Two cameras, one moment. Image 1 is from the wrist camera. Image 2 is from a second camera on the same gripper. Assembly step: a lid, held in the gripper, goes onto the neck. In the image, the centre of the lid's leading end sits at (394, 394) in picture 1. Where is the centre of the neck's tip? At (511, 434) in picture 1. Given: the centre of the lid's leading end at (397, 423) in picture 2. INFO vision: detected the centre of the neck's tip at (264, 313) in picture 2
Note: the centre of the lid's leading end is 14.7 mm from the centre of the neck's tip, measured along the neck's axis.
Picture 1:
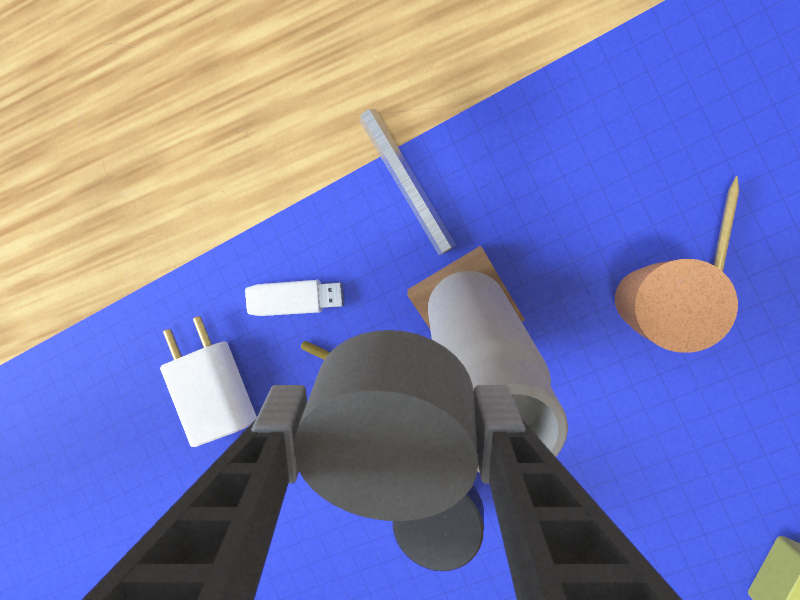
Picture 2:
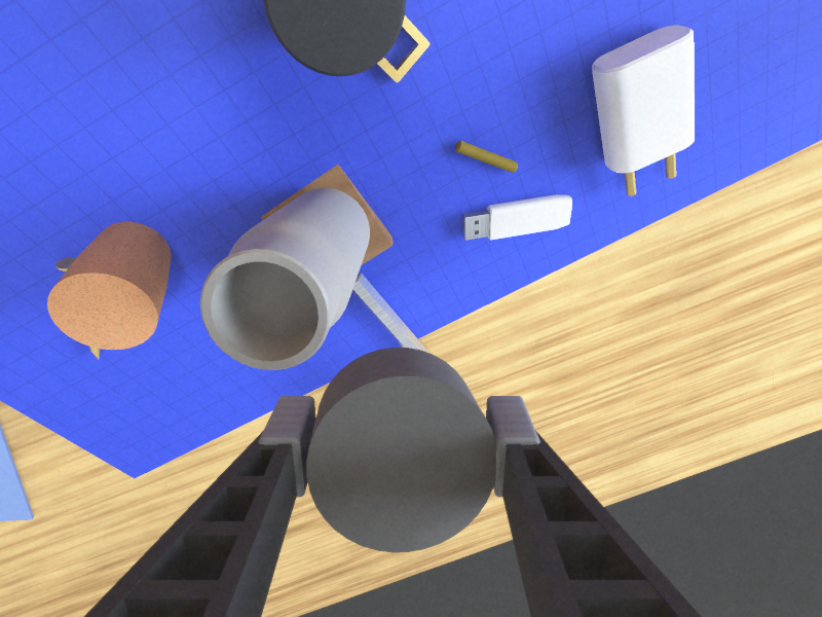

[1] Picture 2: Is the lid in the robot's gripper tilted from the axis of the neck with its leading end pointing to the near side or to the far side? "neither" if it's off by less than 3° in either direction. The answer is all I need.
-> far side
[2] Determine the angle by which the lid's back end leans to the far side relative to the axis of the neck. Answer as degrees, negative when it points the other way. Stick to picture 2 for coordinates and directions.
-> -11
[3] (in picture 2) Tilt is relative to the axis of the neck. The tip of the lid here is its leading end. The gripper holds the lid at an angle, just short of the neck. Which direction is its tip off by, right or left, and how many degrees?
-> Left, 2 degrees
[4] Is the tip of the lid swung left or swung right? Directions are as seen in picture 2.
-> It's swung left.
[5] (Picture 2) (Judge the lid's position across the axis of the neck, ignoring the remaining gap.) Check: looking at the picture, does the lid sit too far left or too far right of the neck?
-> Too far right
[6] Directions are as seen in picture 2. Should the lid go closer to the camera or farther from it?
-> Closer
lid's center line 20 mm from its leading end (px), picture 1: (384, 460)
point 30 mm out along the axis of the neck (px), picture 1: (540, 516)
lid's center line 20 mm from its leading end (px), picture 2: (403, 466)
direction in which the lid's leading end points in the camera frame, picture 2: [-0.09, -0.20, 0.98]
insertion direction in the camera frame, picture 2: [0.00, -0.35, 0.93]
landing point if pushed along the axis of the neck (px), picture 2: (398, 391)
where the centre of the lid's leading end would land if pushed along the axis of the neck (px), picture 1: (395, 365)
